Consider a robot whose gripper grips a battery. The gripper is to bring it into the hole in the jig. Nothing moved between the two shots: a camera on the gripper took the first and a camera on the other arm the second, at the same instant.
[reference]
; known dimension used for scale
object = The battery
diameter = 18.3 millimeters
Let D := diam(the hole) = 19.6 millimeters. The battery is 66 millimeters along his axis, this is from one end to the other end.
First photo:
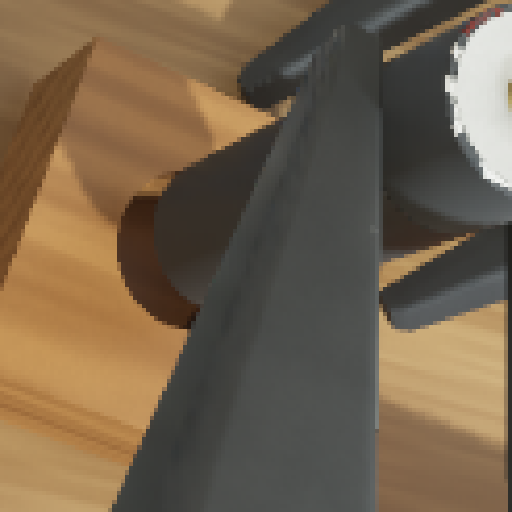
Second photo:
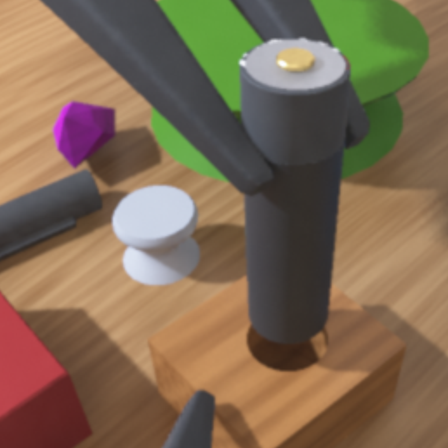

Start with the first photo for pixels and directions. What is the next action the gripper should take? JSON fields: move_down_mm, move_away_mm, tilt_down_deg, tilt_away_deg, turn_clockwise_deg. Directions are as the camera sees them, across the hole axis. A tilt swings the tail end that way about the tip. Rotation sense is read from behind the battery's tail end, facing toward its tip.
{"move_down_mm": 0.1, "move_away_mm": 0.0, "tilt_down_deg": 0, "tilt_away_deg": 0, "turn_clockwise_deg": 0}
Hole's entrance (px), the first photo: [192, 249]
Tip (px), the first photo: [224, 234]
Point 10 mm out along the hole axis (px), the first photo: [226, 234]
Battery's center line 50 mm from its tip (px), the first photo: [446, 139]
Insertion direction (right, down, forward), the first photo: [-0.52, 0.32, 0.79]
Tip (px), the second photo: [288, 312]
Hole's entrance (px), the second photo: [287, 338]
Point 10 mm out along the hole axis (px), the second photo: [288, 311]
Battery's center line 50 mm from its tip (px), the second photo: [293, 134]
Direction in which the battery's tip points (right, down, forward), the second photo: [-0.01, 0.57, 0.82]
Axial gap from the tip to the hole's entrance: 9.5 mm
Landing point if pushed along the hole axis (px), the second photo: [287, 338]
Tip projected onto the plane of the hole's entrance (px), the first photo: [191, 248]
